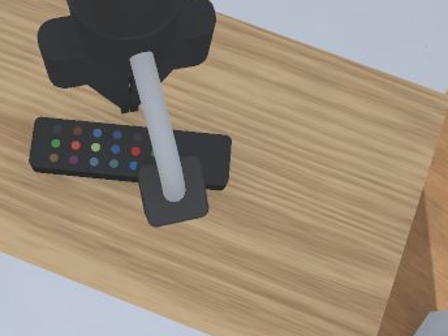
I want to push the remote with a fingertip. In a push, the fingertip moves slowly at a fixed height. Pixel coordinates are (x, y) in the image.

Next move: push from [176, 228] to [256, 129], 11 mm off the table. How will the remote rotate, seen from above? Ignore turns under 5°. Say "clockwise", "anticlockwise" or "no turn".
anticlockwise
